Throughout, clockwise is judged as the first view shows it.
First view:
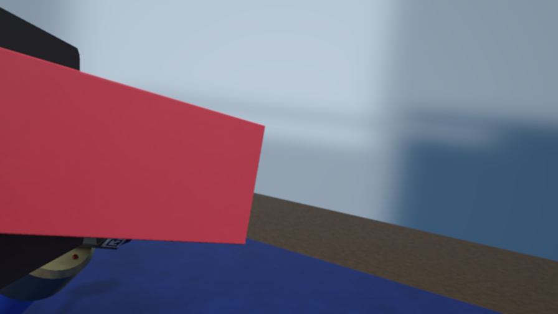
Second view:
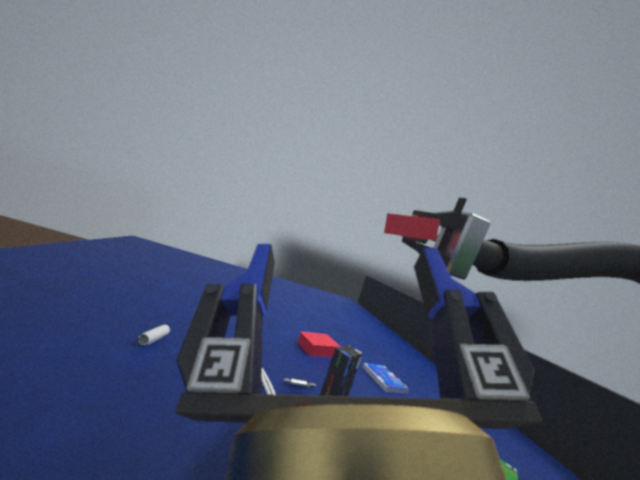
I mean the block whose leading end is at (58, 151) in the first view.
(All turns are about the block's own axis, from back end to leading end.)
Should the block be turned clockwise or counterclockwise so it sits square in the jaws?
Counterclockwise
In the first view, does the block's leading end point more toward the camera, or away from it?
Away
